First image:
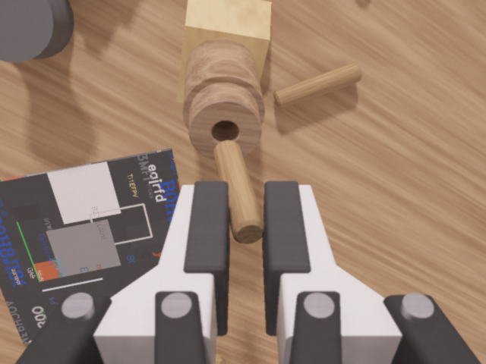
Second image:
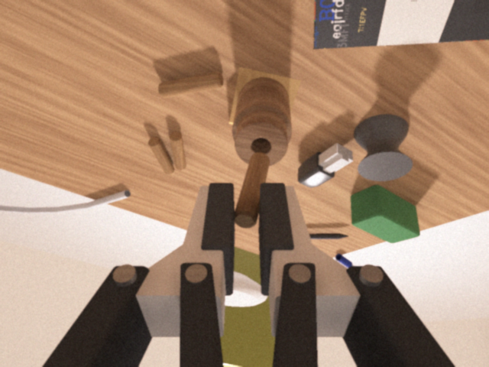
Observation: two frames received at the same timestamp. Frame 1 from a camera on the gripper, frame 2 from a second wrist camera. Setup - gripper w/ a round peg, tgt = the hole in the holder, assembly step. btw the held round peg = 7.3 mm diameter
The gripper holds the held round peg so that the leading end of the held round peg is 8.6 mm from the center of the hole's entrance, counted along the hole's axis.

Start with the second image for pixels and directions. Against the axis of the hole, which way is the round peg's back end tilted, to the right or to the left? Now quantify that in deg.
left, 7°
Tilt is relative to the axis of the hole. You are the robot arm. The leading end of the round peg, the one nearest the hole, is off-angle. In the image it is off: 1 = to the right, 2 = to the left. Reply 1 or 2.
1
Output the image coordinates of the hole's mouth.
(261, 146)
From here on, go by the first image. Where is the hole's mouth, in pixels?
(225, 132)
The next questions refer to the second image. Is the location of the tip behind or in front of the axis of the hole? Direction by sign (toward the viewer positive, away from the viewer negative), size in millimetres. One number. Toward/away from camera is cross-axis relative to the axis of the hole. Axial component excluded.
0.0
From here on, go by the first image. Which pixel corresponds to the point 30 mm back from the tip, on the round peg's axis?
(247, 227)
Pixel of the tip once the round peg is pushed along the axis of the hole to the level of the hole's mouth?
(225, 132)
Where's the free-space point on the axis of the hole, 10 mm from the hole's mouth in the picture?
(226, 153)
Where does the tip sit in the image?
(226, 150)
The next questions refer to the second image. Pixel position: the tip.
(260, 159)
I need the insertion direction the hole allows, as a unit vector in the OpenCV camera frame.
[0.07, -0.64, 0.77]
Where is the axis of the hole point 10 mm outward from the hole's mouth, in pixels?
(260, 161)
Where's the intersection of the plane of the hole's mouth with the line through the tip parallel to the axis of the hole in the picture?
(261, 146)
